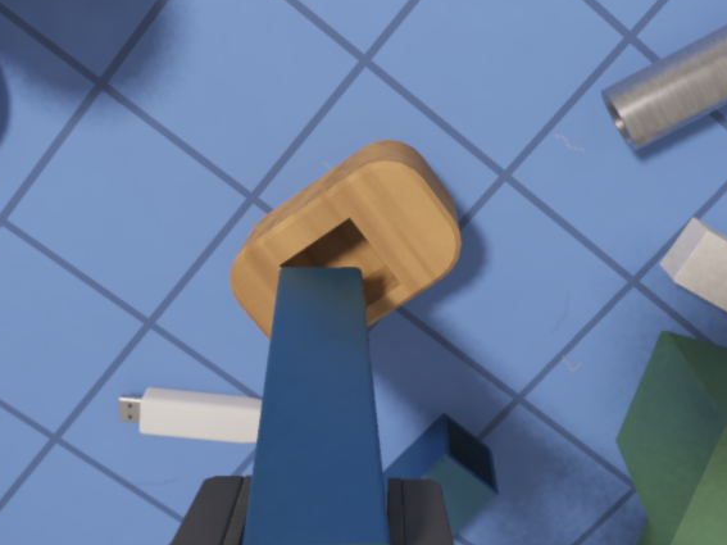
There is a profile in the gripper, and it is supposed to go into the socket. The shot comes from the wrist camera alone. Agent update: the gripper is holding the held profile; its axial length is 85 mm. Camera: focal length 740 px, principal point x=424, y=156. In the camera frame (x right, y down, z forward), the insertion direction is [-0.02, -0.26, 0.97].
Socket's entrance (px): x=340, y=274
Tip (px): x=320, y=304
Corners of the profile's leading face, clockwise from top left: x=278, y=267, x=362, y=266, x=359, y=339, x=278, y=340
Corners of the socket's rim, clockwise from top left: x=278, y=265, x=349, y=217, x=401, y=284, x=332, y=330
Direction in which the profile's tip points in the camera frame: [-0.13, -0.30, 0.95]
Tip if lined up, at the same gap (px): x=340, y=277
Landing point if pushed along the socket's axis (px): x=321, y=301
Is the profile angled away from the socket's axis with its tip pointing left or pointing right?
Left
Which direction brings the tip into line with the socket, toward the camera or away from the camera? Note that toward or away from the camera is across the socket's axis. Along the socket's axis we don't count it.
Toward
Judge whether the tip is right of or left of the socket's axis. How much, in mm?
Left, 3.2 mm
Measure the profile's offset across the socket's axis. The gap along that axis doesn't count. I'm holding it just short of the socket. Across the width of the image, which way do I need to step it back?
To the right.
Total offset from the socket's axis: 8.7 mm
